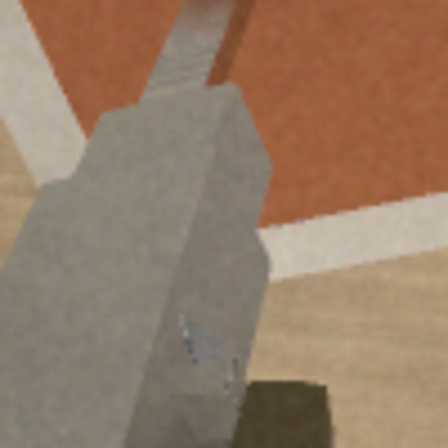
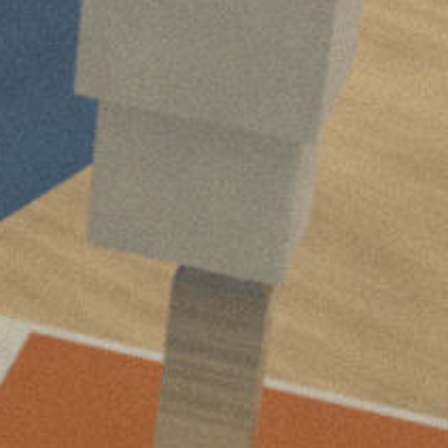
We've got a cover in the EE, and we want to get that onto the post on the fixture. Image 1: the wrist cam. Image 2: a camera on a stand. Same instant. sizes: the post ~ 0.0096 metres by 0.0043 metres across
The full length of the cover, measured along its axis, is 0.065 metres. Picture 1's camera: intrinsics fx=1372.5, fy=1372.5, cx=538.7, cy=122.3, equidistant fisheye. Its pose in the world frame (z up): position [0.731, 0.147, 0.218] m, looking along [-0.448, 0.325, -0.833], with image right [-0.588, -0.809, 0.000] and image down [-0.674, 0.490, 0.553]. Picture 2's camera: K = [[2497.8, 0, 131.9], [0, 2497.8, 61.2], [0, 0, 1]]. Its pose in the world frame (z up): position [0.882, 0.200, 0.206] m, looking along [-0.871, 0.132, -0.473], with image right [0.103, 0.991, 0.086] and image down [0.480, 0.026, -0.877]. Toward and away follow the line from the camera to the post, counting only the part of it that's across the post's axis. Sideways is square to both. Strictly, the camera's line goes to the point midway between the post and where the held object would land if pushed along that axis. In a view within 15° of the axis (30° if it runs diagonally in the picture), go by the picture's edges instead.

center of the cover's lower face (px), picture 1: (186, 141)
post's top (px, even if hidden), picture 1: (168, 128)
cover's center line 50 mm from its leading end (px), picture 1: (86, 427)
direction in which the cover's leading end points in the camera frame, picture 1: [0.00, -0.55, 0.83]
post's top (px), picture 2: (226, 270)
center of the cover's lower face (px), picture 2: (199, 230)
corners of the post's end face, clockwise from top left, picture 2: (192, 256), (265, 272), (260, 284), (186, 267)
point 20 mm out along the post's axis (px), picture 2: (248, 90)
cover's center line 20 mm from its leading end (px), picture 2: (220, 48)
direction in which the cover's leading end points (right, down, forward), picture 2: [-0.09, 0.88, 0.47]
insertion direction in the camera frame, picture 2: [-0.09, 0.88, 0.47]
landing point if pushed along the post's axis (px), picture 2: (195, 260)
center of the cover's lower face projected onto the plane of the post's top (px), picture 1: (192, 126)

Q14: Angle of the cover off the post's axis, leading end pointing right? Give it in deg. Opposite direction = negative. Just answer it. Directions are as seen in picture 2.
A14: 0

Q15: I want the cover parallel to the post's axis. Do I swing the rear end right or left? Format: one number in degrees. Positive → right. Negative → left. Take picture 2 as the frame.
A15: 0

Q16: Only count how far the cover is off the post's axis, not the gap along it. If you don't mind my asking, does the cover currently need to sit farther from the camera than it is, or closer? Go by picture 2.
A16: closer

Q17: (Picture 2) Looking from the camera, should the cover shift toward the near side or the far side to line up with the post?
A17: Near side

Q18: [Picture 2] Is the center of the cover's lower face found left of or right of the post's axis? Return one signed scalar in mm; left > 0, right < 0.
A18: 3.0

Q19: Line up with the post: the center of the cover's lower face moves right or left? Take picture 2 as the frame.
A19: right

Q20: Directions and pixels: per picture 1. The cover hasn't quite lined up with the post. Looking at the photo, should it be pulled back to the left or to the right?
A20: It should be pulled back to the left.

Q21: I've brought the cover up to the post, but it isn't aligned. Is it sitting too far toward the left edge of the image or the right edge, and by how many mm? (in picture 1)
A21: The right edge, 2.7 mm
